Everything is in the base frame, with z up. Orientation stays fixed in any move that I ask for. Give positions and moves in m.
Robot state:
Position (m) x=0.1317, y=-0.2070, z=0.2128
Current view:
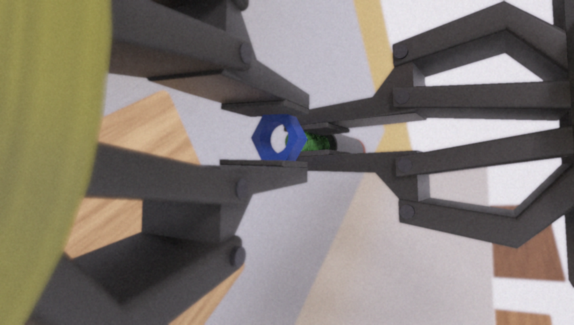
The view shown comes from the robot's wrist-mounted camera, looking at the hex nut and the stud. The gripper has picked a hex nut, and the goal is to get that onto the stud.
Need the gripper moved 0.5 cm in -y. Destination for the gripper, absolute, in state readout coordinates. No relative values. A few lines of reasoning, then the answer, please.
Now at x=0.1317, y=-0.2070, z=0.2128
Move by x=0.0000, y=-0.0050, z=0.0000
x: 0.1317 + 0.0000 = 0.1317
y: -0.2070 - 0.0050 = -0.2120
z: 0.2128 + 0.0000 = 0.2128
Answer: x=0.1317, y=-0.2120, z=0.2128
